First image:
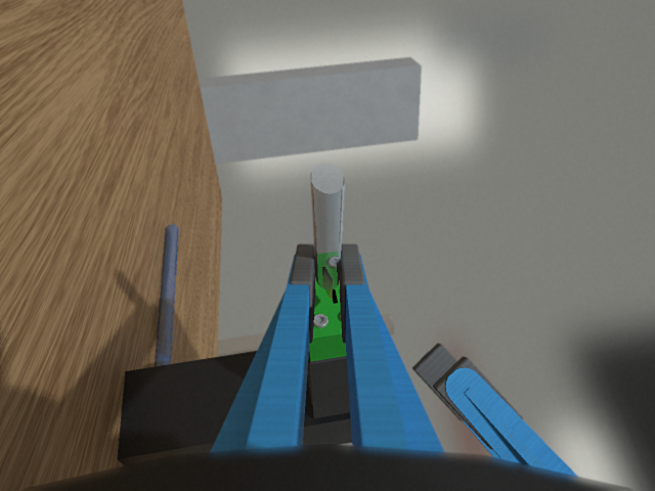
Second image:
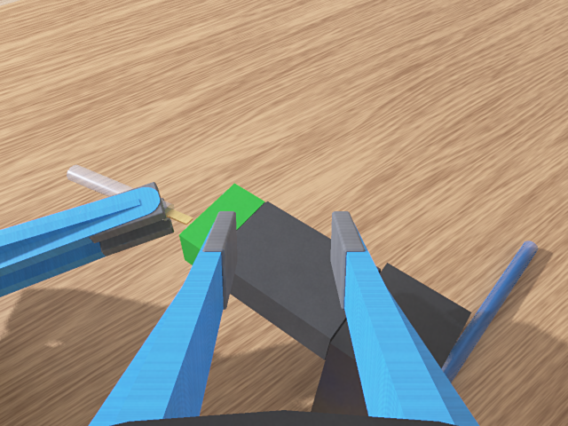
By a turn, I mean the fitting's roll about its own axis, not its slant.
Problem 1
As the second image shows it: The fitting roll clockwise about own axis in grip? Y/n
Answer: Yes

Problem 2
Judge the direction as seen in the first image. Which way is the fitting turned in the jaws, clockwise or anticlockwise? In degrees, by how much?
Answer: Anticlockwise, 27.1°
